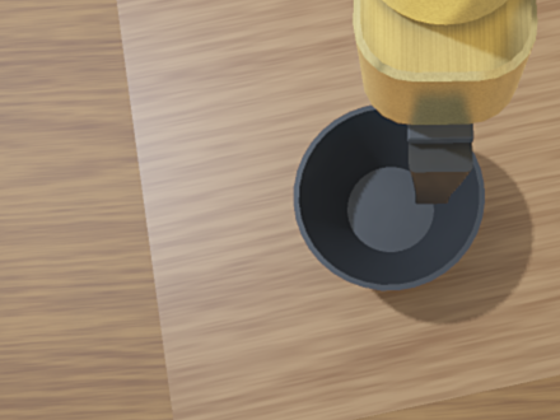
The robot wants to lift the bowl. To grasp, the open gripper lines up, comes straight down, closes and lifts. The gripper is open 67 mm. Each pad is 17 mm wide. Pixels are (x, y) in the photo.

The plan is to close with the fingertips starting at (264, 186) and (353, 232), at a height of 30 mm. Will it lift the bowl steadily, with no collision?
No
